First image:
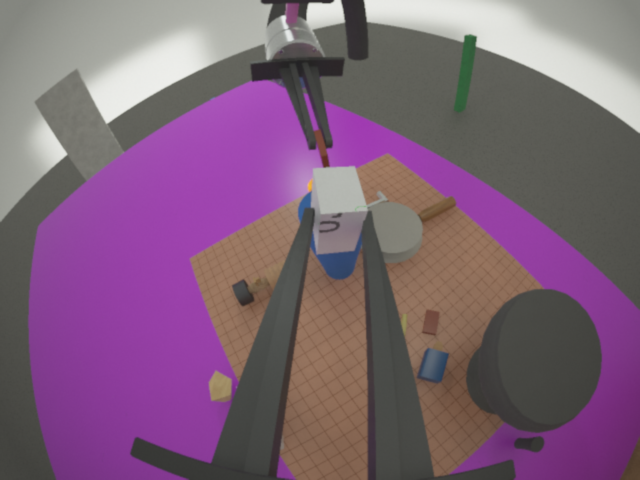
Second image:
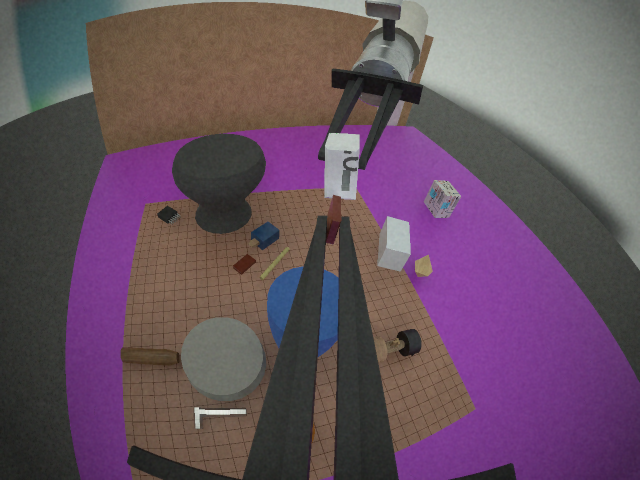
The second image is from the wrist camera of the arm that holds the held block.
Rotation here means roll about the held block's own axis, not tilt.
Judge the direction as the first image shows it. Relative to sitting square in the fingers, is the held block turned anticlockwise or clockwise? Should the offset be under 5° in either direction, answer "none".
Anticlockwise
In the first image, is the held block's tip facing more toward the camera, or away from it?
Toward
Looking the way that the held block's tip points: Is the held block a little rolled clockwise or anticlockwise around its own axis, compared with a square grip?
Clockwise
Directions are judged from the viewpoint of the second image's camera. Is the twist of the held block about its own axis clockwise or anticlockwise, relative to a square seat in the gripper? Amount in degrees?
Clockwise, 12°
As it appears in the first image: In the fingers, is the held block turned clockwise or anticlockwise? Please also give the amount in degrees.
Anticlockwise, 12°
